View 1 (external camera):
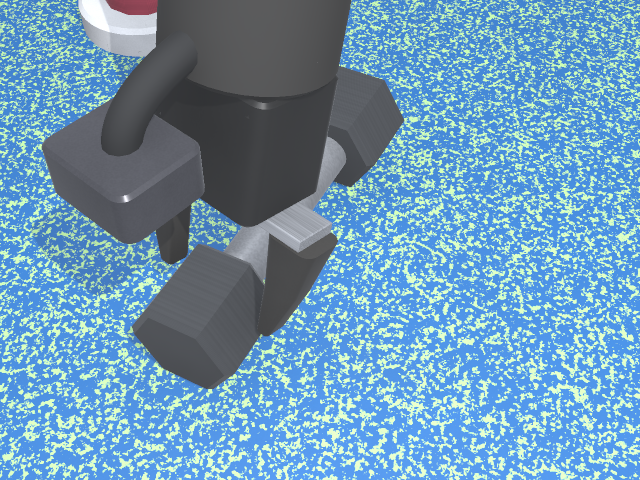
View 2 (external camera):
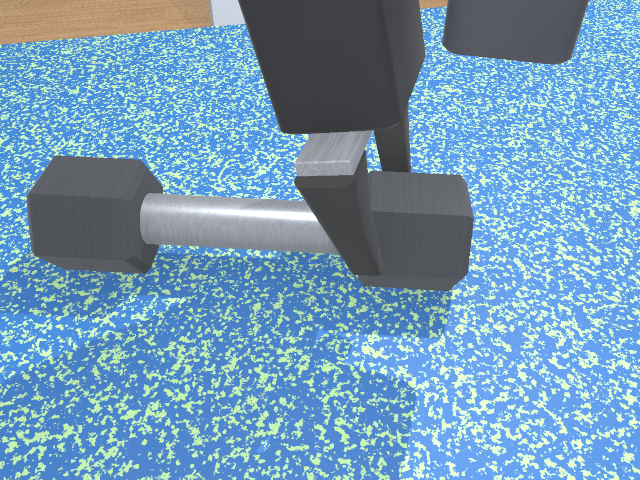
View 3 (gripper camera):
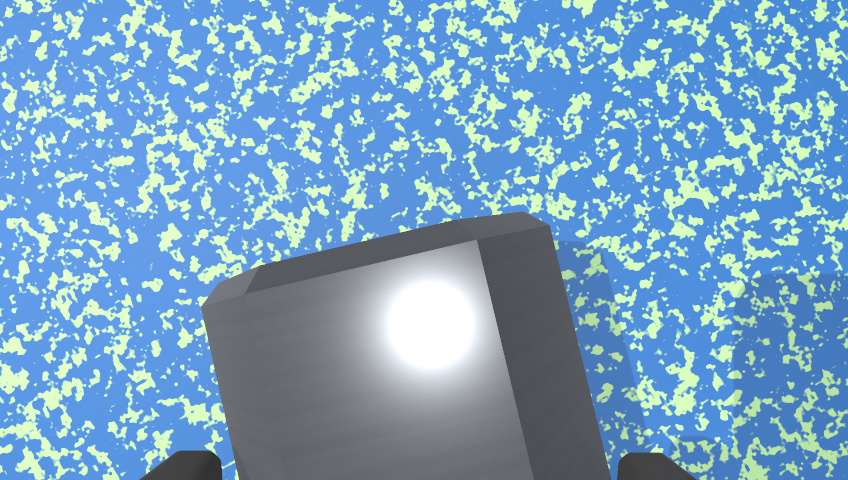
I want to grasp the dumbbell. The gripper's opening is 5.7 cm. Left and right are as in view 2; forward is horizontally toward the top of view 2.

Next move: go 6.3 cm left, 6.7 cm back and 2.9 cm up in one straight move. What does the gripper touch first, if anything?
The dumbbell
